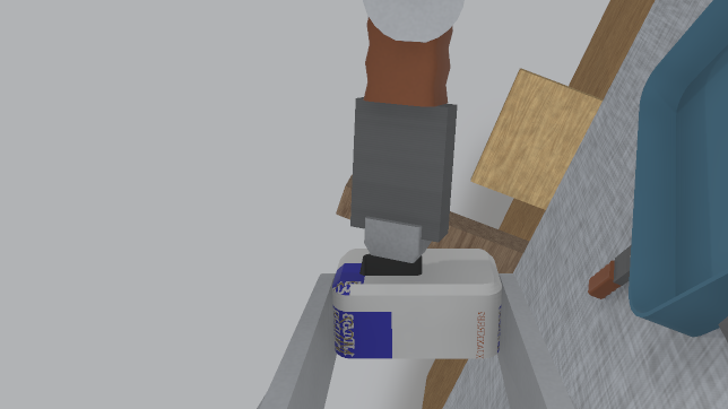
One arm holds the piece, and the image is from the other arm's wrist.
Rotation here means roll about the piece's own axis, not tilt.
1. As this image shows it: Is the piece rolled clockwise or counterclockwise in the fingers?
clockwise

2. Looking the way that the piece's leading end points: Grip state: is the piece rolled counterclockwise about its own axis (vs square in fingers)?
no

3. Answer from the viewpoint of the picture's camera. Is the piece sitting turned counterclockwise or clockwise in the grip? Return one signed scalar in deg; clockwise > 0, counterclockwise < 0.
+20

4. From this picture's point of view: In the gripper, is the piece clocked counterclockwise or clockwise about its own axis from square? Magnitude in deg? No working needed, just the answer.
20 deg clockwise
